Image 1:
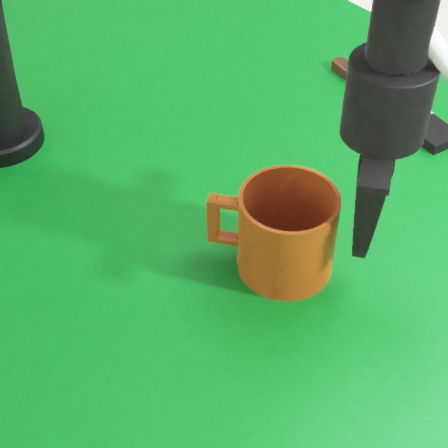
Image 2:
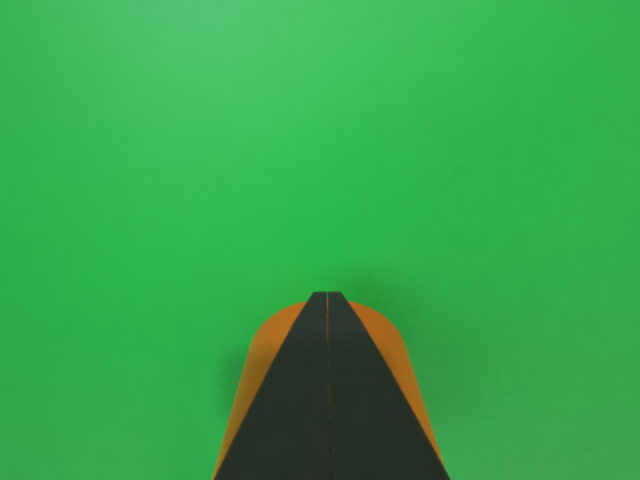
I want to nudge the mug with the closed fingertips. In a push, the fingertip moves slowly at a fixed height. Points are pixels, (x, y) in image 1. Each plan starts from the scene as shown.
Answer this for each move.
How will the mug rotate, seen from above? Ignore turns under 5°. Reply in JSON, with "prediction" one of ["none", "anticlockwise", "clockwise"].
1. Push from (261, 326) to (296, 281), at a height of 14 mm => {"prediction": "anticlockwise"}
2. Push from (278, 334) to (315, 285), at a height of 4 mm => {"prediction": "anticlockwise"}
